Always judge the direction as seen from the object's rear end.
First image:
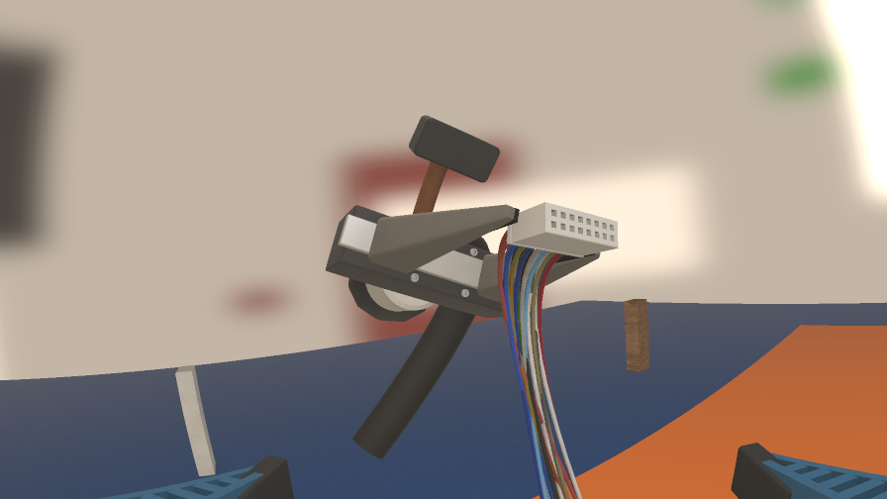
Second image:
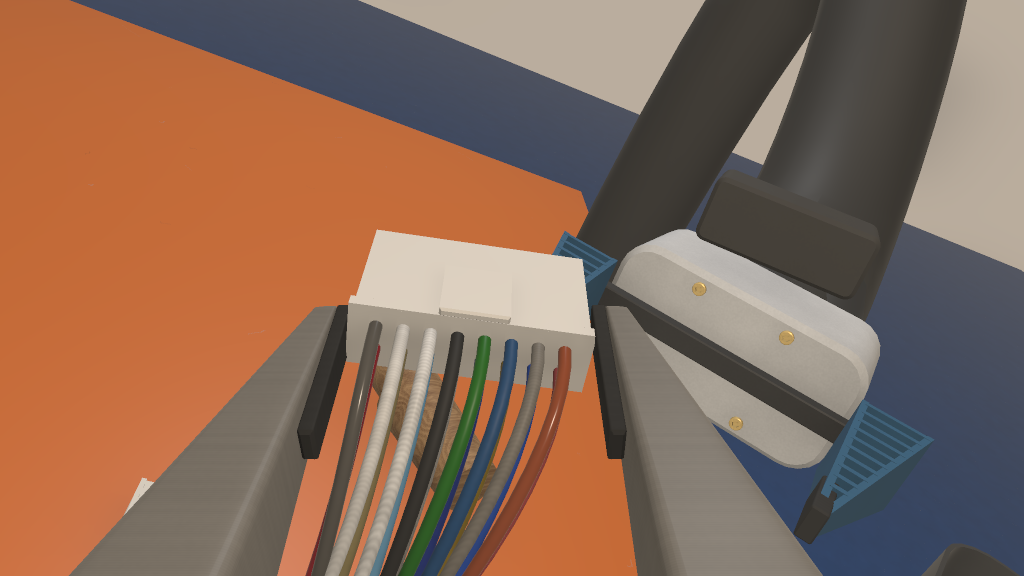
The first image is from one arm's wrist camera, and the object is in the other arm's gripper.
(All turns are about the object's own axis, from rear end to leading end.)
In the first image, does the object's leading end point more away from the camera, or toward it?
Toward
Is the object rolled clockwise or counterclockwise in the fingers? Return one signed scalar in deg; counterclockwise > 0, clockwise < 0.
-9.2
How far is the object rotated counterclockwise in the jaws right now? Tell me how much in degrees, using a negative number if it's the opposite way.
-9.2
